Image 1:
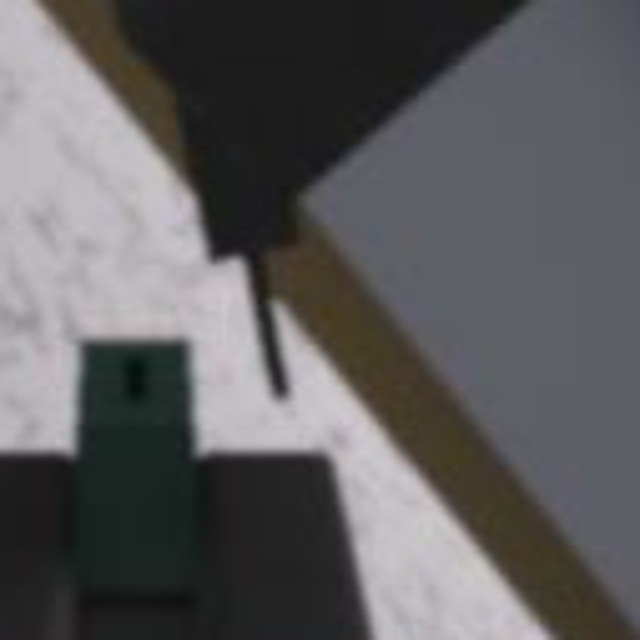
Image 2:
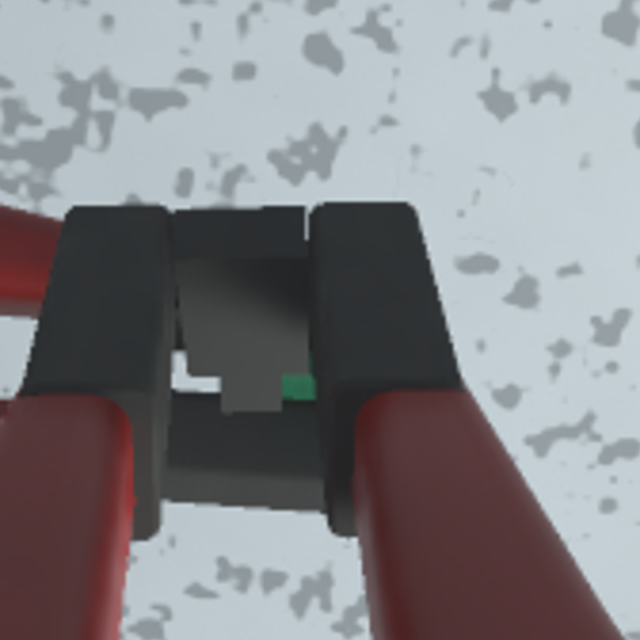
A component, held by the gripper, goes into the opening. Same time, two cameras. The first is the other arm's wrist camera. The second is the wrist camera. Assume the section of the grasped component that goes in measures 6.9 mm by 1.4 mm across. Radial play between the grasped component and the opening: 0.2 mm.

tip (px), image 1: (276, 375)
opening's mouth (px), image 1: (136, 379)
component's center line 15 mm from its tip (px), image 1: (237, 179)
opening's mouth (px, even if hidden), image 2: (326, 343)
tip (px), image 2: (252, 406)
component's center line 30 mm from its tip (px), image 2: (242, 263)
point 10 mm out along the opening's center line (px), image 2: (329, 316)
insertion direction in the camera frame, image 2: [-0.01, 0.47, 0.88]
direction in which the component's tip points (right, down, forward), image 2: [0.02, 0.64, 0.77]
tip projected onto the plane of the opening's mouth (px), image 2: (251, 418)
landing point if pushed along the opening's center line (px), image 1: (274, 436)
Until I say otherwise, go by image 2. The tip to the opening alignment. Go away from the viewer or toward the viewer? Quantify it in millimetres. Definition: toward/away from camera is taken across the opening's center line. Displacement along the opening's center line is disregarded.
away, 9.8 mm
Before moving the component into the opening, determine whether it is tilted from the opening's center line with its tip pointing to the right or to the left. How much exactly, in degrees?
right, 3°
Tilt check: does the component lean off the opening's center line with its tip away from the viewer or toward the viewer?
toward
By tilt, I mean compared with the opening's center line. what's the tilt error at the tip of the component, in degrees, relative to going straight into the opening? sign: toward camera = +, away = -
+11°
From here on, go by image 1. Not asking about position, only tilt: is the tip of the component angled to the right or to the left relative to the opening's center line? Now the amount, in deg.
right, 11°
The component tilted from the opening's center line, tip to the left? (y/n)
no
